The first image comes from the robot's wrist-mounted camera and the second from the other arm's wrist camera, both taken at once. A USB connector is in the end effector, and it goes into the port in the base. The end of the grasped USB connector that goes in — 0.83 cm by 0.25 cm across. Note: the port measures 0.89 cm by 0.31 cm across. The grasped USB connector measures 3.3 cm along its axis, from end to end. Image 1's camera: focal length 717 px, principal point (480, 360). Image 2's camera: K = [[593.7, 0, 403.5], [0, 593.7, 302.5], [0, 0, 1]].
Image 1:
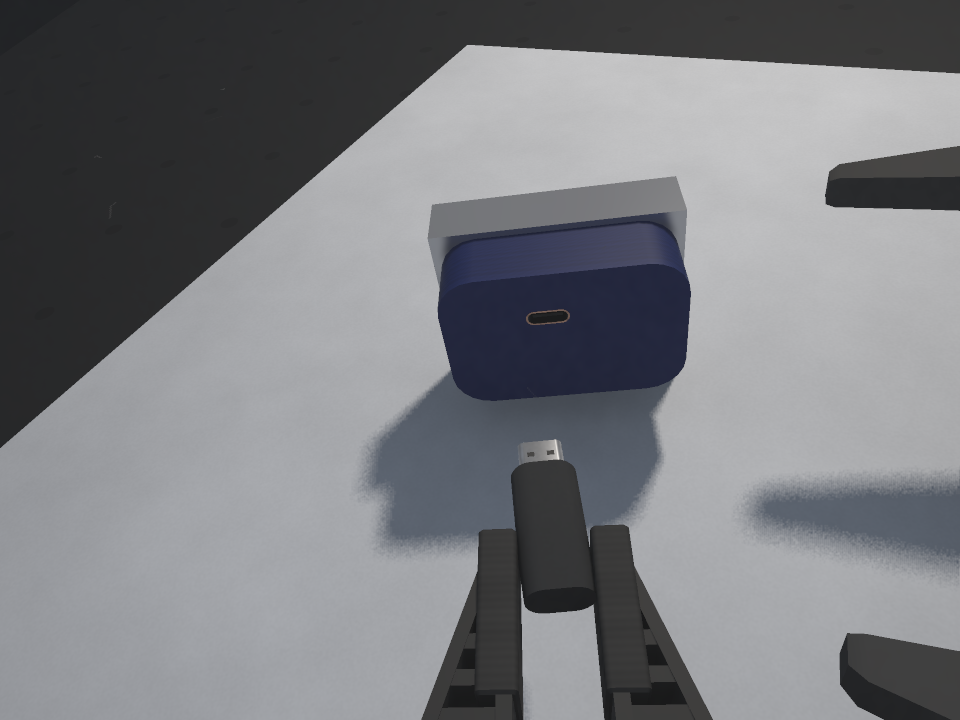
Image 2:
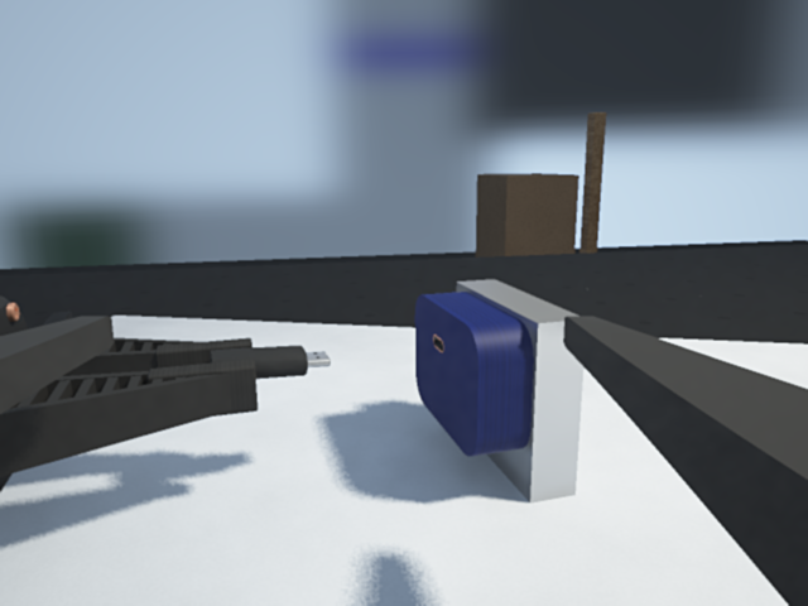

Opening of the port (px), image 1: (547, 317)
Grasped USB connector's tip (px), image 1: (539, 444)
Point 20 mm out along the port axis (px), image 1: (552, 383)
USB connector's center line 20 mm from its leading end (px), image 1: (551, 532)
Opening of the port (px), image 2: (438, 343)
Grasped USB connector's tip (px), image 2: (327, 358)
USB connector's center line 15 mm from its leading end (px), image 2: (276, 361)
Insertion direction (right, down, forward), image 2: [0.96, -0.07, 0.27]
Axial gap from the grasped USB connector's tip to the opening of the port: 33.4 mm
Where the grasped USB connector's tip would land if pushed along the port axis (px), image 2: (434, 348)
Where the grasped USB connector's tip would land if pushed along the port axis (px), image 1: (533, 326)
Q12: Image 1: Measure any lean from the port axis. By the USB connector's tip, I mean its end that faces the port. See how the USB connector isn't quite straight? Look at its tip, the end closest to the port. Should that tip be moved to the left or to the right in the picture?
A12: Right
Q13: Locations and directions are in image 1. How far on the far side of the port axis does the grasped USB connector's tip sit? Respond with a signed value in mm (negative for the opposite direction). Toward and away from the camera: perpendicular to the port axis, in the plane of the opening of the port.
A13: 2.6
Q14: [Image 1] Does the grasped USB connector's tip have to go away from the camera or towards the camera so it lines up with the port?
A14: Towards
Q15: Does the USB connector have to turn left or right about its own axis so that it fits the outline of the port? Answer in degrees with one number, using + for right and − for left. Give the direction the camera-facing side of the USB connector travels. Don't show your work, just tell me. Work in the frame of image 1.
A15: -3
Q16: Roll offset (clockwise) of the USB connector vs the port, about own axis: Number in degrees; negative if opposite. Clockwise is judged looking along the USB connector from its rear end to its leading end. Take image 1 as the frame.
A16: 3
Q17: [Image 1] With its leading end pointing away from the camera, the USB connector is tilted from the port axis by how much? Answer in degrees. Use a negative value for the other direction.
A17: 4
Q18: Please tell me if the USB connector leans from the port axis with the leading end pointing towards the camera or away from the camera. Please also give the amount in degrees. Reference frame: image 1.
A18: 4 deg away
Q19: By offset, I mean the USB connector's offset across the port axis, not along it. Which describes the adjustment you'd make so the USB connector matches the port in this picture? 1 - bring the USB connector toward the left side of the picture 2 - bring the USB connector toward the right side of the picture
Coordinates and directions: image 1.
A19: 2
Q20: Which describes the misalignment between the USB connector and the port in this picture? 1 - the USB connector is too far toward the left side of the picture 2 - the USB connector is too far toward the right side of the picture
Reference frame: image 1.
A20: 1
